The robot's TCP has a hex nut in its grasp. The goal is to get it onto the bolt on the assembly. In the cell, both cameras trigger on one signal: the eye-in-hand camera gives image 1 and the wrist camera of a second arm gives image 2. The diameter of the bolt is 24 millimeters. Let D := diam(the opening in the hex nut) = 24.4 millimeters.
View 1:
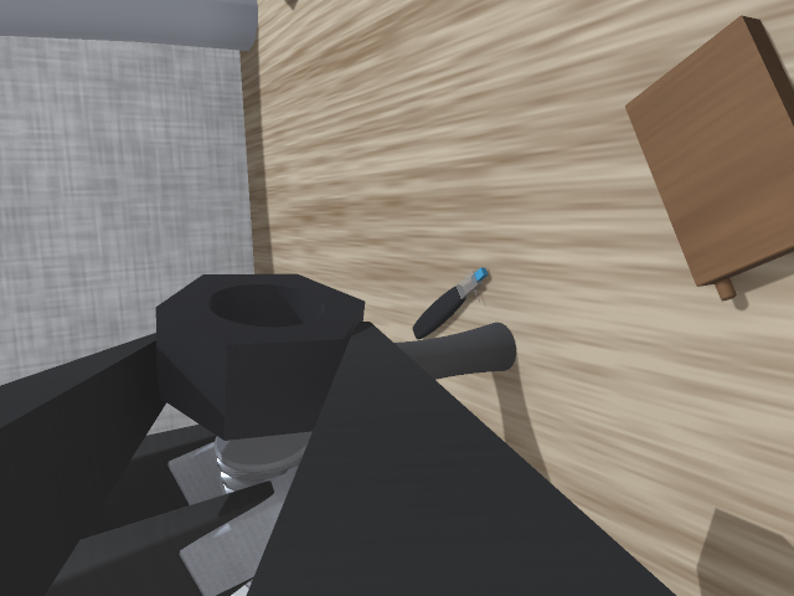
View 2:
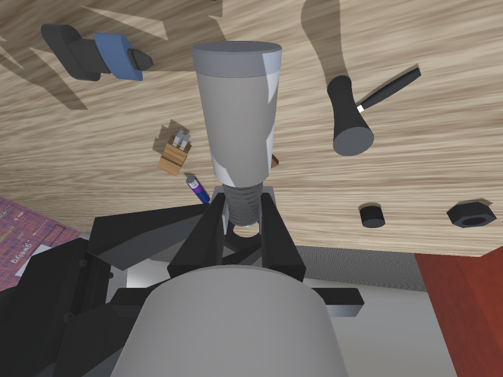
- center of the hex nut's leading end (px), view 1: (262, 388)
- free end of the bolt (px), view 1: (265, 434)
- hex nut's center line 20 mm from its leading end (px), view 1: (267, 305)
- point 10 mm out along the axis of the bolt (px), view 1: (259, 396)
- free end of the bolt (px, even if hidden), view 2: (244, 213)
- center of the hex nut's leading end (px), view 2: (246, 221)
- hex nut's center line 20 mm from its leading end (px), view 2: (247, 231)
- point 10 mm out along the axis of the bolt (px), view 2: (244, 222)
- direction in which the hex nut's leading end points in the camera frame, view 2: [-0.01, -0.58, -0.82]
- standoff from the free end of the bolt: 10.9 mm
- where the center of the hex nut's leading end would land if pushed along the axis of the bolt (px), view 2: (246, 212)
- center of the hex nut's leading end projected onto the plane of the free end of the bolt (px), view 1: (269, 429)
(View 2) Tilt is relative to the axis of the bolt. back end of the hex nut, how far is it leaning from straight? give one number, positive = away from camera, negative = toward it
+11°
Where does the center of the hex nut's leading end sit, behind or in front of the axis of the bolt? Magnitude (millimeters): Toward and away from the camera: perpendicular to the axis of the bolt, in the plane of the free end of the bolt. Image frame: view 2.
behind, 1.1 mm
